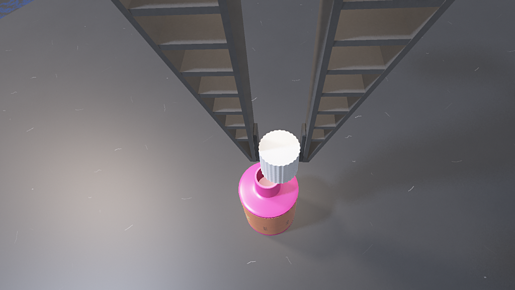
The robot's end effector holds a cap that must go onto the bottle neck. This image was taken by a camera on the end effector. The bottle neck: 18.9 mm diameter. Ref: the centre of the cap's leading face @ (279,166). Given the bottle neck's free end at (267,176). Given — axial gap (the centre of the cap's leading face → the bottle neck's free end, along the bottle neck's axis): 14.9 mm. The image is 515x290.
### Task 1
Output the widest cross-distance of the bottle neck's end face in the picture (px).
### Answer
27 px
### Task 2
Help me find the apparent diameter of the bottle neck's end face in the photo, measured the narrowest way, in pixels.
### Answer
24 px
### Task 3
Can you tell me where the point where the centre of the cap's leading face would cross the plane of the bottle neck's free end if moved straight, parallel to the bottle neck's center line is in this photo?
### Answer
(279,176)
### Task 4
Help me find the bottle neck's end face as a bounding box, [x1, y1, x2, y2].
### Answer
[254, 164, 280, 188]
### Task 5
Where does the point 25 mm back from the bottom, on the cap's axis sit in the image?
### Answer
(279,147)
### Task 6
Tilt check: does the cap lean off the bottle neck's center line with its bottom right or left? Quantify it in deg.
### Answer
0°
